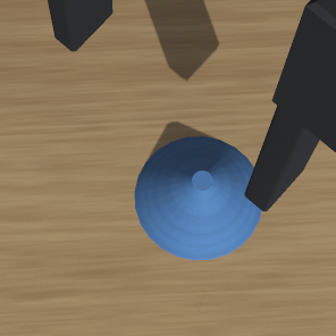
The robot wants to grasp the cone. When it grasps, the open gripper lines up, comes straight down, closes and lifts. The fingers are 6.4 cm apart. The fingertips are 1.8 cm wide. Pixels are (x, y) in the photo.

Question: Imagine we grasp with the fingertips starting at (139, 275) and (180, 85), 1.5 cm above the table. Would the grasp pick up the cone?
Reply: No.
